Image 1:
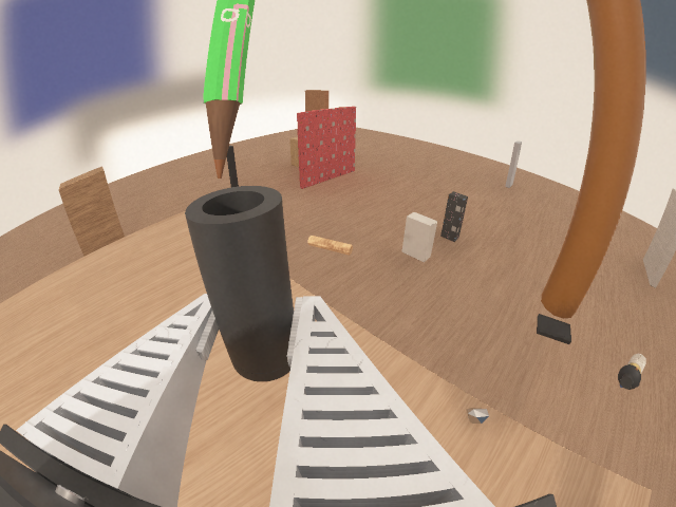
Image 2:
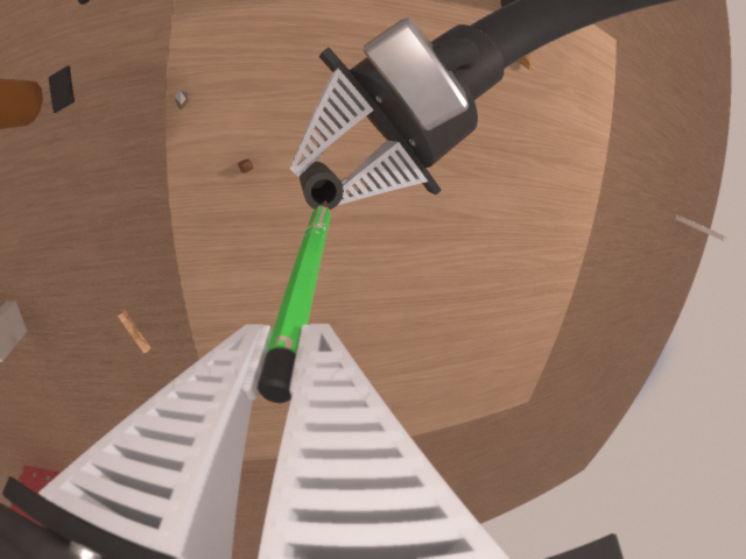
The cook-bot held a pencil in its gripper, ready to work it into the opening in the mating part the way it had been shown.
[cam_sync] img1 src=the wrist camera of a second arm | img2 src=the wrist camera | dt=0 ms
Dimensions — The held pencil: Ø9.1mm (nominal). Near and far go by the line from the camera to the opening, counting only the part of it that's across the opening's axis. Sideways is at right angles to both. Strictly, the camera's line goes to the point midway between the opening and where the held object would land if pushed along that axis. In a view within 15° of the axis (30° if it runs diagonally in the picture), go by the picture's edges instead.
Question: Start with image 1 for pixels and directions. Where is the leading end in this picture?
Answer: [219, 178]

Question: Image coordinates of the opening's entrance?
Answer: [232, 202]

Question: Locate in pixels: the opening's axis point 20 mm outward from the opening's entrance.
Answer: [221, 110]

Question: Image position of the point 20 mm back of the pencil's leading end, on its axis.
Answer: [223, 90]

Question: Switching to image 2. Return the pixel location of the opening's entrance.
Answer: [323, 192]

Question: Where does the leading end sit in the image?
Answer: [325, 201]

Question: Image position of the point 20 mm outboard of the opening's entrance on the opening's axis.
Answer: [328, 200]

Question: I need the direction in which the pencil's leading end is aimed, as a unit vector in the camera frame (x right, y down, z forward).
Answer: [-0.02, -0.56, 0.83]

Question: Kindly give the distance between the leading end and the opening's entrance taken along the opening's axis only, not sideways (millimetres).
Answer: 4.8

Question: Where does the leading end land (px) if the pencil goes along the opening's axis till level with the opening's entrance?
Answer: [324, 199]

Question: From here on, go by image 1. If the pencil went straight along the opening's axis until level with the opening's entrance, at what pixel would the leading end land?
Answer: [222, 198]

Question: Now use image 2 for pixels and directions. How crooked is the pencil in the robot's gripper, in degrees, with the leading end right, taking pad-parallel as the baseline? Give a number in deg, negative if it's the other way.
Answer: 0.0

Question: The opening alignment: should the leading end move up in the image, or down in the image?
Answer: Up

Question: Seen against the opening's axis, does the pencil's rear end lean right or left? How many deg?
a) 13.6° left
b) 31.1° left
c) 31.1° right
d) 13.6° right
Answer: a

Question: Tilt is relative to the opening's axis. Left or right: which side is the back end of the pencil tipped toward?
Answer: Left

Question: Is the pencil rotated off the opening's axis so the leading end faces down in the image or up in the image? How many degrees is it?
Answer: 6.1° up

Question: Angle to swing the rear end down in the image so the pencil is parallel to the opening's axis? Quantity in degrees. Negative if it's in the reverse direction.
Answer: -6.1

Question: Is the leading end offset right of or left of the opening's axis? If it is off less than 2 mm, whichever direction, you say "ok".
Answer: ok

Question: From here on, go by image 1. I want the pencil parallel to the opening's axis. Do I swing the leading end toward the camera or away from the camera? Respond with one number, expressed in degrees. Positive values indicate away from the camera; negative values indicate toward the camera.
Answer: 12.1

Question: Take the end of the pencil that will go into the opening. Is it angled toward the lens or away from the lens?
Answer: Toward the lens
